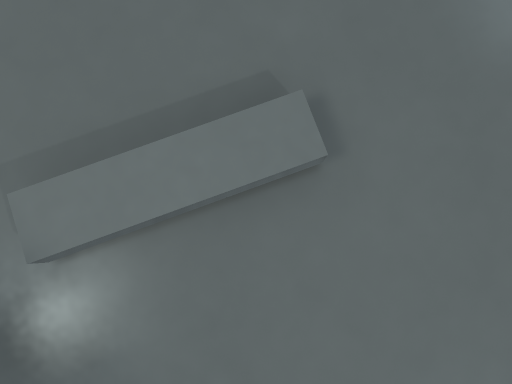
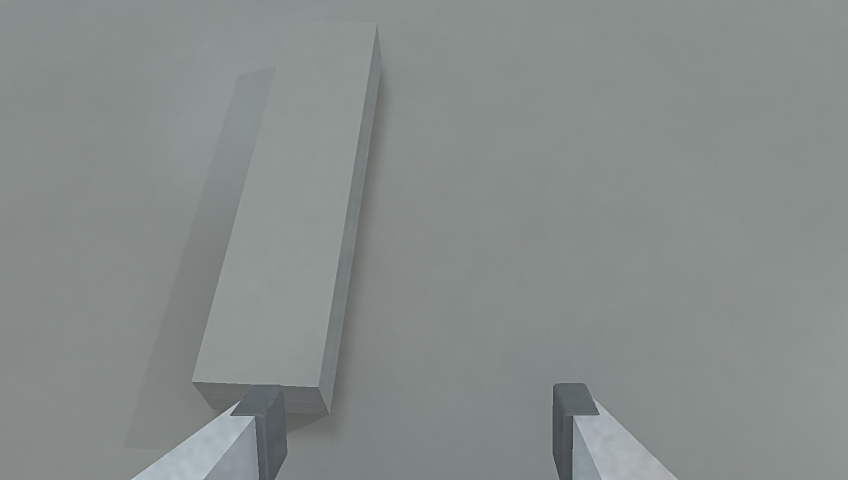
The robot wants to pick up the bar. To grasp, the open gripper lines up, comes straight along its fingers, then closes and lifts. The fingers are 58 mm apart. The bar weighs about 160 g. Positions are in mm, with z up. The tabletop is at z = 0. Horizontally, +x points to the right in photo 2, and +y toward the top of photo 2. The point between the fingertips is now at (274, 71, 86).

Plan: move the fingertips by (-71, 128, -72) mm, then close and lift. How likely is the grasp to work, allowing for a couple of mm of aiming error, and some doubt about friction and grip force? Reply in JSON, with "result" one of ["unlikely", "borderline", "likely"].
{"result": "unlikely"}
